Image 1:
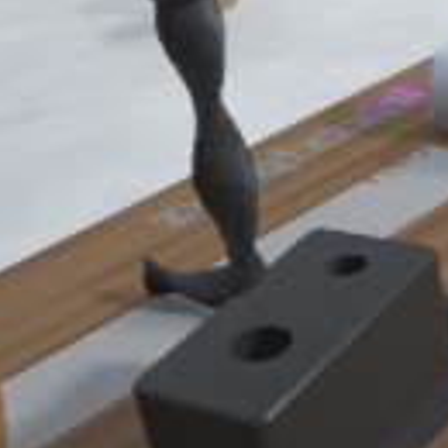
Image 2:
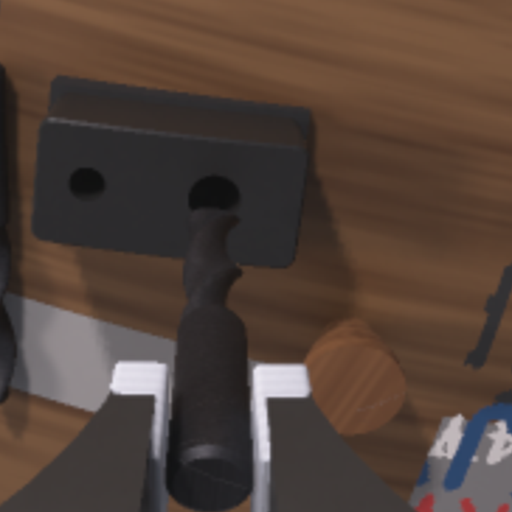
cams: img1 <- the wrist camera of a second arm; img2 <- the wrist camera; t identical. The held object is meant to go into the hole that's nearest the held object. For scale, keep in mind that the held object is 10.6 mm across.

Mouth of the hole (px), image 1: x=260, y=343
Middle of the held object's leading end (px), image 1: x=247, y=281
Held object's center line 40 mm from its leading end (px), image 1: x=197, y=61
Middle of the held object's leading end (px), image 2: x=213, y=219
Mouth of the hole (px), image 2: x=214, y=199
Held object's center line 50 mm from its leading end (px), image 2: x=212, y=329
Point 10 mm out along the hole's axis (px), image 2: x=214, y=215
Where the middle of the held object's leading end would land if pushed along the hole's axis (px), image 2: x=214, y=198
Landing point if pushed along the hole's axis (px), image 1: x=261, y=343

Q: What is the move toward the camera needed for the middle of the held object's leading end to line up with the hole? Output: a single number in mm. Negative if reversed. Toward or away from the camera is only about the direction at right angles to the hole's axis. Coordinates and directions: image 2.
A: -0.2
